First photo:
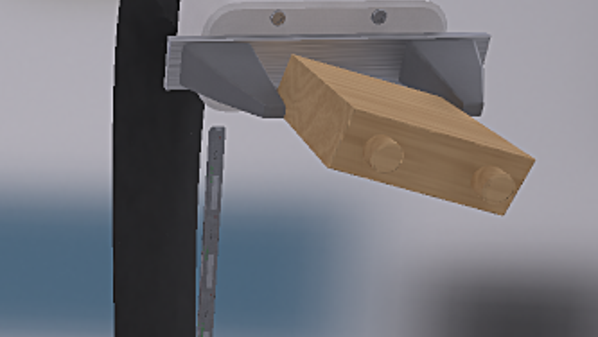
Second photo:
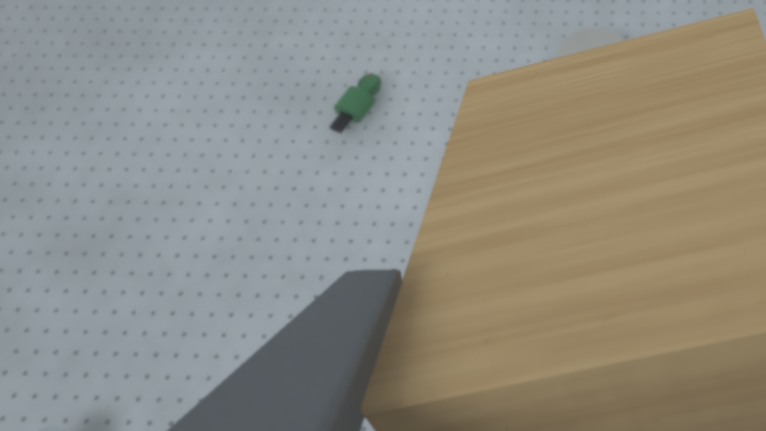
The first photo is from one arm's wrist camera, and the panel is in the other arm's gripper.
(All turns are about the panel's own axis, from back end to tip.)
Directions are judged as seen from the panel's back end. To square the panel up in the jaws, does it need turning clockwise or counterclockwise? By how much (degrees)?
Clockwise, 16 degrees
